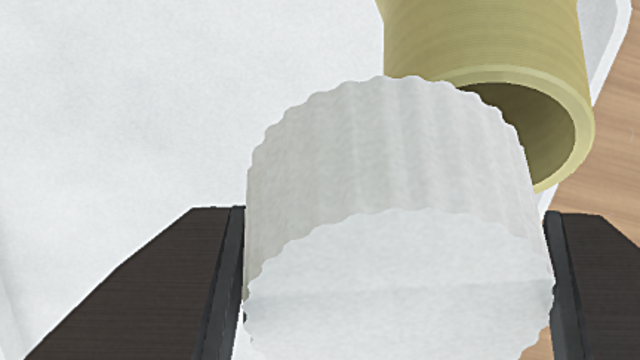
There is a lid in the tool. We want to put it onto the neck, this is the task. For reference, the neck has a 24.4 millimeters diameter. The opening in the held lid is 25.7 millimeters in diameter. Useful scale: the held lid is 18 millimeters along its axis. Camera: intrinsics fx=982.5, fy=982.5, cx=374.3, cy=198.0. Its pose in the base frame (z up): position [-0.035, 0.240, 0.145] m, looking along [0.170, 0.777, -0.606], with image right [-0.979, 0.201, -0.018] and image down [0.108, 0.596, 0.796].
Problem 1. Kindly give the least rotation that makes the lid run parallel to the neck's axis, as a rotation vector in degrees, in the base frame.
[-5, 6, 0]
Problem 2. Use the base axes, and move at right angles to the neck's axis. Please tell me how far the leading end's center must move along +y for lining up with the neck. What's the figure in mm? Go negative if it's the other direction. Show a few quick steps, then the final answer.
Move right ≈ 11.4 mm, along [-0.99, 0.13, 0.00]
Move to the far side ≈ 2.3 mm, along [0.13, 0.99, 0.00]
y: 11.4 × 0.13 + 2.3 × 0.99 = 3.8 mm
Final answer: 3.8
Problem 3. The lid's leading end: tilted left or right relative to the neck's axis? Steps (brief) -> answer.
Leading end at [387, 183]
10 mm back along its center line: [393, 253]
If it were straight, that would be at [386, 259]
The difference has a component of 8.5 px right
At about 9.74 px/mm, that's 8.5 / 9.74 = 0.9 mm
Its rear end leans asin(0.9 / 10) = 5° that way, so its leading end points left
Final answer: Left
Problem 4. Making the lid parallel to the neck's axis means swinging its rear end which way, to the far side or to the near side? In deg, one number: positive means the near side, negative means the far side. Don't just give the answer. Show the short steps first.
If it were straight, the lid would be seen about 52° from end-on
It's seen about 46° from end-on
Its rear end leans 52 - 46 = 6° to the near side, so its leading end points to the far side
Final answer: -6
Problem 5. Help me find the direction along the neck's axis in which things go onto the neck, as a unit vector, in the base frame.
[0.00, 0.00, -1.00]
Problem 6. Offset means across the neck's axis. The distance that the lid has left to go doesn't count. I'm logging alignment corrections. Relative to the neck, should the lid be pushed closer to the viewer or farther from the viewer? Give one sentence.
It should be pushed farther from the viewer.
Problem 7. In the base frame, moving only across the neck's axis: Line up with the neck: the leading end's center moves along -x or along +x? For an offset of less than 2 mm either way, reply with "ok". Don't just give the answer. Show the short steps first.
Move right ≈ 11.4 mm, along [-0.99, 0.13, 0.00]
Move to the far side ≈ 2.3 mm, along [0.13, 0.99, 0.00]
x: 11.4 × -0.99 + 2.3 × 0.13 = -11.0 mm
Final answer: -x
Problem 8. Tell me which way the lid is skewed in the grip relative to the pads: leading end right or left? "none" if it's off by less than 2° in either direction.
Left
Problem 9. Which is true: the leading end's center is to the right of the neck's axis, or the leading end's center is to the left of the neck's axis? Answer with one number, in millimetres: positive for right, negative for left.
-11.4
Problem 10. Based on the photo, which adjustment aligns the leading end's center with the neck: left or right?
Right
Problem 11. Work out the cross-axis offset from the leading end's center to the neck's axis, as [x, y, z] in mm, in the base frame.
[-10.9, 3.8, 0.0]
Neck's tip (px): [487, 143]
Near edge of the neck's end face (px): [490, 71]
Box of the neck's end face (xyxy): [386, 71, 590, 203]
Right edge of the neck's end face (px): [590, 139]
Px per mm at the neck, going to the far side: 5.7
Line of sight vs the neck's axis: 50°
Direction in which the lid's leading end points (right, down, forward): [-0.06, -0.72, 0.69]
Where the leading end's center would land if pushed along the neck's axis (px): [387, 133]
